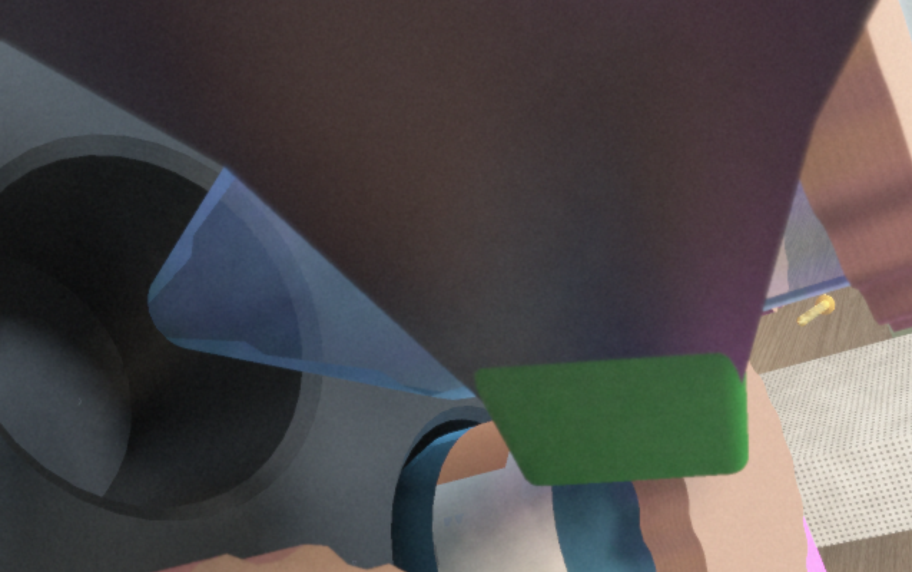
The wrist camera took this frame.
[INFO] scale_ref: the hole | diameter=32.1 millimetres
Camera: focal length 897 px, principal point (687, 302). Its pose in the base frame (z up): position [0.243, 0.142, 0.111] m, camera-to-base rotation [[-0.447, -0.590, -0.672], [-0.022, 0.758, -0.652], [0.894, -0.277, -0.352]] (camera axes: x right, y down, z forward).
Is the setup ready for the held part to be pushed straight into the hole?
Yes. It's lined up and straight, so slide it straight in.

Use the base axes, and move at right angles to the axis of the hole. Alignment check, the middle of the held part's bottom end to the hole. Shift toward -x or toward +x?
-x

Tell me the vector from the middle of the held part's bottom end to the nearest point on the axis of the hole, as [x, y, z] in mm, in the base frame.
[-0.7, -0.1, 0.0]

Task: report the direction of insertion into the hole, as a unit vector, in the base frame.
[0.00, 0.00, -1.00]
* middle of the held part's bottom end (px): (187, 308)
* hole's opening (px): (171, 322)
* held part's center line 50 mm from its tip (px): (704, 105)
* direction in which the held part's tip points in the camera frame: [-0.89, 0.28, 0.35]
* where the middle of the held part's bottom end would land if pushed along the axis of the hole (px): (163, 318)
